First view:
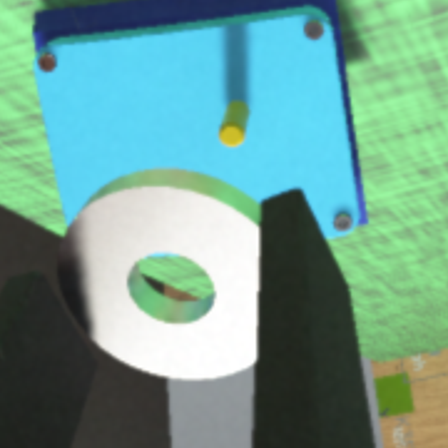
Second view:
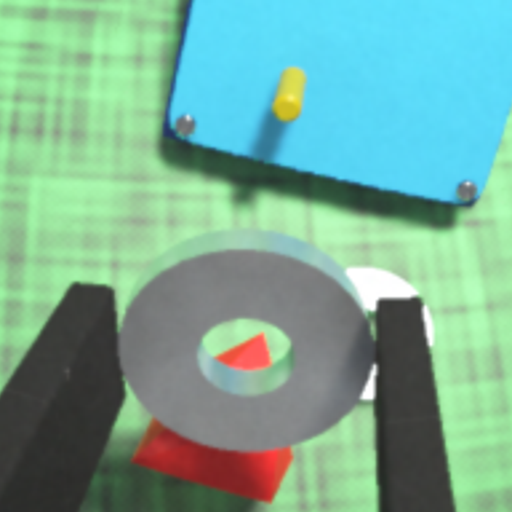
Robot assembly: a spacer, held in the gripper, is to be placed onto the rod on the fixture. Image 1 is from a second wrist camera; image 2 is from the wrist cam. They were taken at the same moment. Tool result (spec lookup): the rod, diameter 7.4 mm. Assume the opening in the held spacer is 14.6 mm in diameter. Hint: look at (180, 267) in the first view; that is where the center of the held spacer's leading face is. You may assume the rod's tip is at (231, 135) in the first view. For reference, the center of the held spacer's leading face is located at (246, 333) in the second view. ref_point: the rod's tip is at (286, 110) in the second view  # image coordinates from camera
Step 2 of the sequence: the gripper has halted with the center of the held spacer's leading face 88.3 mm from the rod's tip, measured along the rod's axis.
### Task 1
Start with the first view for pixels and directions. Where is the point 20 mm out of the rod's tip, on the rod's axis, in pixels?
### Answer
(225, 159)

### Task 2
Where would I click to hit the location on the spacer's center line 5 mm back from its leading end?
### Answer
(174, 282)

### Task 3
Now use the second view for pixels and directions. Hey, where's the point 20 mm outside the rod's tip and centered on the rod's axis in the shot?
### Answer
(280, 141)

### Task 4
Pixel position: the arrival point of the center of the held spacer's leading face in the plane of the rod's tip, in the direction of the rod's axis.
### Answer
(286, 127)

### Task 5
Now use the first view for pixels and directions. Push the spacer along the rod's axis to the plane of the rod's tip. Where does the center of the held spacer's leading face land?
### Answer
(225, 119)

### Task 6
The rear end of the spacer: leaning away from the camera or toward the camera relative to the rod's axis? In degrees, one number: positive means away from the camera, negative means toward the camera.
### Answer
6

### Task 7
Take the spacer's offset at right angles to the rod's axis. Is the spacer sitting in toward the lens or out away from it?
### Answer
in

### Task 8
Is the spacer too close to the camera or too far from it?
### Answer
Too close
